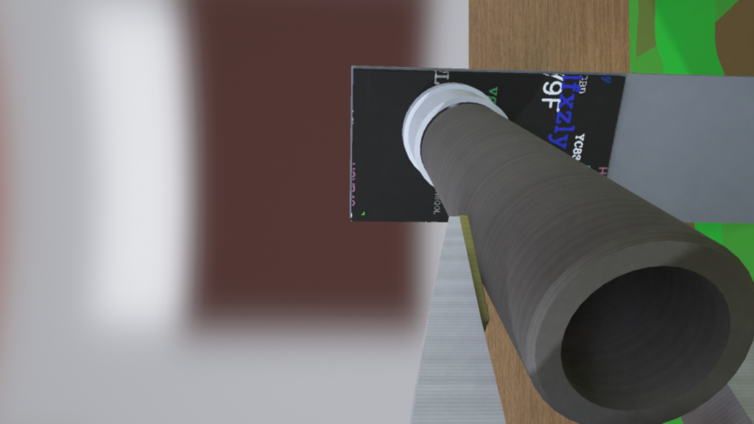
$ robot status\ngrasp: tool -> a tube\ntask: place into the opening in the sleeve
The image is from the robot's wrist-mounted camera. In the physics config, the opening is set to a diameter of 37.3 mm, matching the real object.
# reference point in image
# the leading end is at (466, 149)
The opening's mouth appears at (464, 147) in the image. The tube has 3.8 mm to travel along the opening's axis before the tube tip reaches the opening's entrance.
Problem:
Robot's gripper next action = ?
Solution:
It's lined up and straight, so slide it straight in.
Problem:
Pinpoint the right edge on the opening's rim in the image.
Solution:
(508, 147)
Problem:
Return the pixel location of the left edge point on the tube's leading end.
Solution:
(421, 150)
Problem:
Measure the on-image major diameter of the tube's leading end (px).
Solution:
93 px
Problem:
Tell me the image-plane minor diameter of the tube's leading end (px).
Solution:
86 px
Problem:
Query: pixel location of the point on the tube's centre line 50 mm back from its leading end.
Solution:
(500, 185)
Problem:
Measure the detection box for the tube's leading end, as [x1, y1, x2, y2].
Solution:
[421, 104, 511, 192]
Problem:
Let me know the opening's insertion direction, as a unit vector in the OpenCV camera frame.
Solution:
[-0.04, -0.34, 0.94]
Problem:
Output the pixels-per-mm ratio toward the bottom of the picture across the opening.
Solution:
2.4
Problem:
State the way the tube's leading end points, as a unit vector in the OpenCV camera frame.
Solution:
[-0.04, -0.34, 0.94]
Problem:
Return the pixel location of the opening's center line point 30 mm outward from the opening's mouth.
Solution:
(481, 166)
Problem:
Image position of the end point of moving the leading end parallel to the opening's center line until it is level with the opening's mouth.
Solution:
(464, 147)
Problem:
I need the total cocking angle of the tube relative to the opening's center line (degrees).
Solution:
0°
